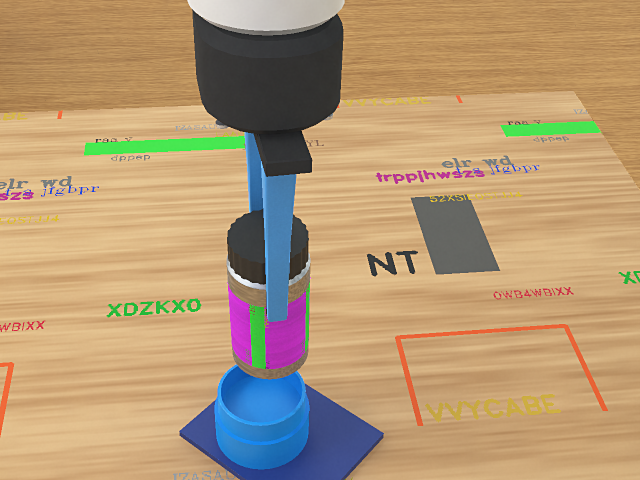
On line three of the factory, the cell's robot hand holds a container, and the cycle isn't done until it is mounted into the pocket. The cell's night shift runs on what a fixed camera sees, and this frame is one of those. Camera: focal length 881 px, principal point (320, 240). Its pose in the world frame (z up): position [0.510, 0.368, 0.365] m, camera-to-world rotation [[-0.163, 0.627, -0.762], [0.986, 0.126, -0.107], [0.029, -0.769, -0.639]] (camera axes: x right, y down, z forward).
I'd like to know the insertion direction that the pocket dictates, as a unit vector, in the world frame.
[0.00, 0.00, -1.00]

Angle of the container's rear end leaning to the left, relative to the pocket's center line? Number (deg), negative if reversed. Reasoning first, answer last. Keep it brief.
Leading end at (270, 352)
10 mm back along its center line: (270, 337)
If it were straight, that would be at (270, 337)
The difference has a component of 0.2 px to the left
At about 2.18 px/mm, that's 0.2 / 2.18 = 0.1 mm
Its rear end leans asin(0.1 / 10) = 1° that way, so its leading end points to the right
Answer: 1

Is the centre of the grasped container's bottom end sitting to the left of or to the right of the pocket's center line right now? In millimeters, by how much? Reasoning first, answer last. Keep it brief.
Leading end at (270, 352), pocket at (261, 389)
Gap along the axis ≈ 25.6 mm
Pushed straight in, it lands at (270, 388)
Its miss has a component of 9.3 px to the right
Scale that way ≈ 2.06 px/mm
Offset = 9.3 / 2.06 = 4.5 mm
Answer: Right, 4.5 mm

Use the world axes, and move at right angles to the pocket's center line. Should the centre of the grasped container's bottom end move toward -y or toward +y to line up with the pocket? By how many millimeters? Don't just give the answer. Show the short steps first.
Move to the right ≈ -4.5 mm, along [-0.22, 0.98, 0.00]
Move away from the viewer ≈ -0.9 mm, along [-0.98, -0.22, 0.00]
y: -4.5 × 0.98 + -0.9 × -0.22 = -4.2 mm
Answer: -y, 4.2 mm

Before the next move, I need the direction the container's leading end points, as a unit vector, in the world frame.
[-0.04, 0.00, -1.00]

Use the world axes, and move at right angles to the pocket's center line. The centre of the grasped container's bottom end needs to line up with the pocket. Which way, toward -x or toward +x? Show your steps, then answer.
Move to the right ≈ -4.5 mm, along [-0.22, 0.98, 0.00]
Move away from the viewer ≈ -0.9 mm, along [-0.98, -0.22, 0.00]
x: -4.5 × -0.22 + -0.9 × -0.98 = 1.9 mm
Answer: +x

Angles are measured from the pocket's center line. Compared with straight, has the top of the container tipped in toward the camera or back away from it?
It has tipped 2 degrees in toward the camera.

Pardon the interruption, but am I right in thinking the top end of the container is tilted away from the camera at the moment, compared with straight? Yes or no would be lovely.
No

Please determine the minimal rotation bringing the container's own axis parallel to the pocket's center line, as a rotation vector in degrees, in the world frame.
[0, -3, 0]

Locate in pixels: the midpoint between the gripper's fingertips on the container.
(268, 284)

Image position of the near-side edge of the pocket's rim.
(261, 422)

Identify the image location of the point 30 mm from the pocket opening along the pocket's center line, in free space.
(260, 347)

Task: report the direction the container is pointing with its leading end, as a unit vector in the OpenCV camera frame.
[-0.02, 0.74, 0.67]

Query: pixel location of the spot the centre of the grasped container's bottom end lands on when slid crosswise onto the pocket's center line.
(260, 353)
